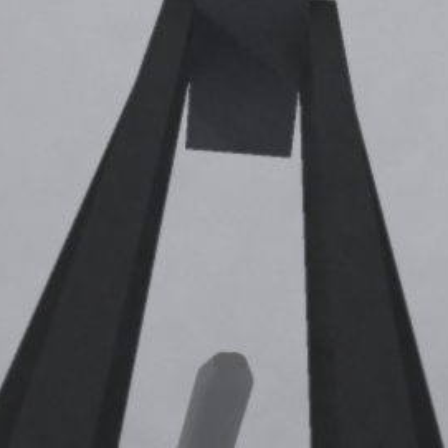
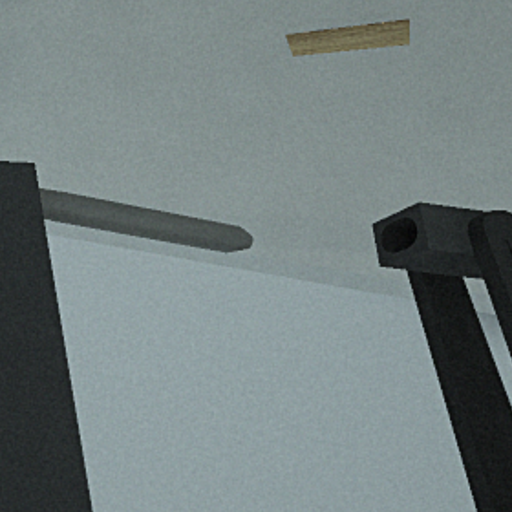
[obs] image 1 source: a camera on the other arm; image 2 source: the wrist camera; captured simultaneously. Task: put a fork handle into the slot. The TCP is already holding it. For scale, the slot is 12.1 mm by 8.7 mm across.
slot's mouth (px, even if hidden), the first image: [240, 129]
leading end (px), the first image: [230, 361]
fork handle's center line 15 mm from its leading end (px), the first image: [213, 421]
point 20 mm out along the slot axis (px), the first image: [231, 228]
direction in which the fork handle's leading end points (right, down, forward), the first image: [0.22, -0.88, -0.43]
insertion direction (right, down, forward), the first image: [0.09, -0.90, -0.43]
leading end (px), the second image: [245, 242]
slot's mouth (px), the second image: [398, 235]
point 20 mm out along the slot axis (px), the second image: [328, 226]
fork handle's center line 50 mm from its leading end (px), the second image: [65, 208]
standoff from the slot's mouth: 43.0 mm
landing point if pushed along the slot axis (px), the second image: [397, 261]
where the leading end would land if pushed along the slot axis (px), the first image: [250, 156]
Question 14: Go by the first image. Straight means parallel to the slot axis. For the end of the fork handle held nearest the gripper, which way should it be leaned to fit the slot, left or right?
right
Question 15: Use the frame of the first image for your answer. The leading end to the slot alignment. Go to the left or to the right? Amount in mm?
left, 1.9 mm
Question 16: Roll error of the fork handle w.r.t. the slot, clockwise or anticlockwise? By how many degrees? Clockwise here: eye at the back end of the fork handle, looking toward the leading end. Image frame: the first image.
clockwise, 10 deg
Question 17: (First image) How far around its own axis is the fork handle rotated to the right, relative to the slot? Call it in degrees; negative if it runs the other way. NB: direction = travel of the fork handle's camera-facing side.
10
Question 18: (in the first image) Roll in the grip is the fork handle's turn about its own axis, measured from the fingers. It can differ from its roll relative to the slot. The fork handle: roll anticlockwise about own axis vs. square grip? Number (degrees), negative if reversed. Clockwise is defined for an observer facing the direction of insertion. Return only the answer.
-22
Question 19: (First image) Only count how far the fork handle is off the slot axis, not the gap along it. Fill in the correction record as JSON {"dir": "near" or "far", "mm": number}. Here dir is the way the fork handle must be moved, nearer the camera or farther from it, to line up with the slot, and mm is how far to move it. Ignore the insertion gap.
{"dir": "far", "mm": 6.7}
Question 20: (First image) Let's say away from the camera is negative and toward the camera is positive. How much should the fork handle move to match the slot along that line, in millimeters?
-6.7 mm
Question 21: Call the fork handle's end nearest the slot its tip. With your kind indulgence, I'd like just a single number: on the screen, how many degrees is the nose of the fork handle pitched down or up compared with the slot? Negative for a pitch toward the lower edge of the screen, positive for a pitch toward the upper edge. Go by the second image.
-3°
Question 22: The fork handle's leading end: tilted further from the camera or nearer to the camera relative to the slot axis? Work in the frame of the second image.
further
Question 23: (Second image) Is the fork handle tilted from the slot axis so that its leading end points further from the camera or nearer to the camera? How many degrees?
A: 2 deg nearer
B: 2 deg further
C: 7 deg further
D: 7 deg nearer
C
